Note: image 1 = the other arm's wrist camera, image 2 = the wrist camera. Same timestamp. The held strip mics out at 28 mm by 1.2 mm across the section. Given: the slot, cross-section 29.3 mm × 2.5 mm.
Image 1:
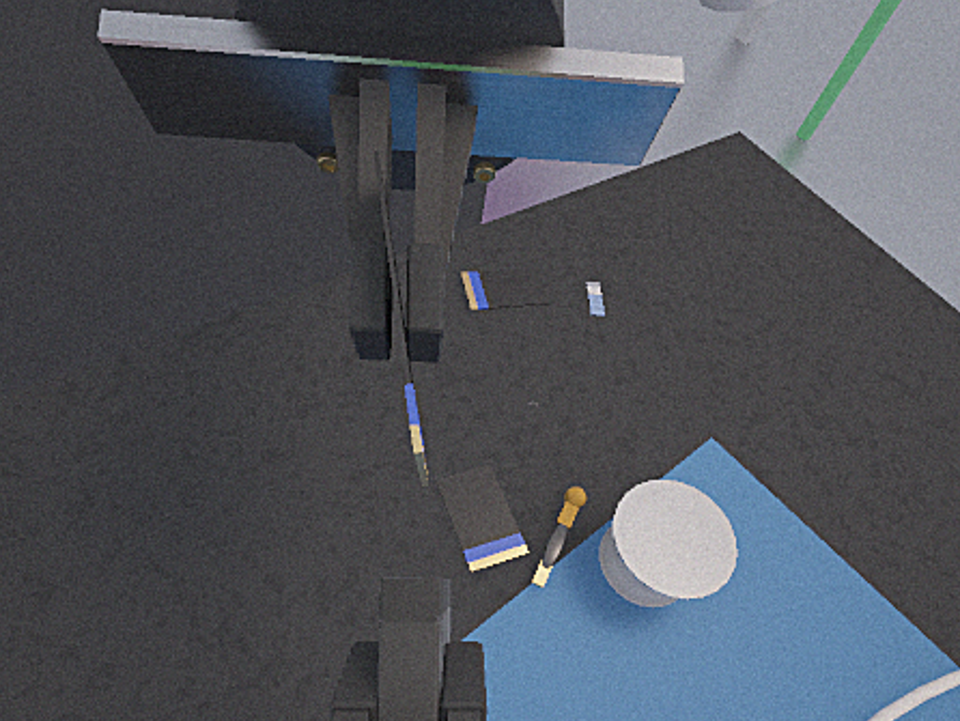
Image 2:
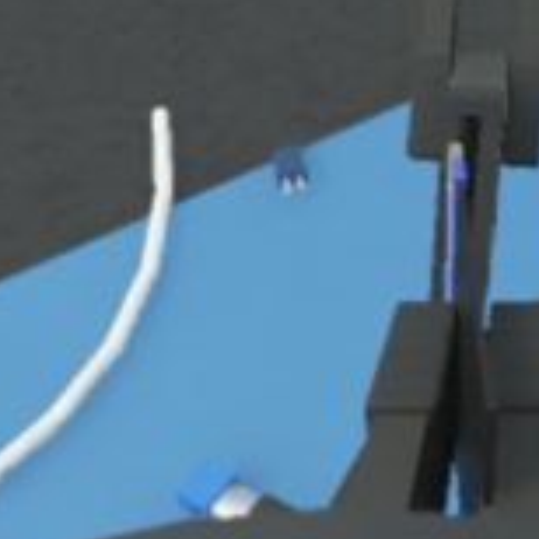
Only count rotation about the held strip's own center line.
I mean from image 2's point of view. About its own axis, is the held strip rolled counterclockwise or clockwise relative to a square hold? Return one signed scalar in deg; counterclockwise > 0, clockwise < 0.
-2.7
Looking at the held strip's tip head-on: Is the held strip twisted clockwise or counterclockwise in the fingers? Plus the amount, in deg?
2.7° counterclockwise
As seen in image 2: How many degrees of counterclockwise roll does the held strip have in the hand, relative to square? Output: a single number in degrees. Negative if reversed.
-2.7
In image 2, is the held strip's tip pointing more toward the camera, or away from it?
away
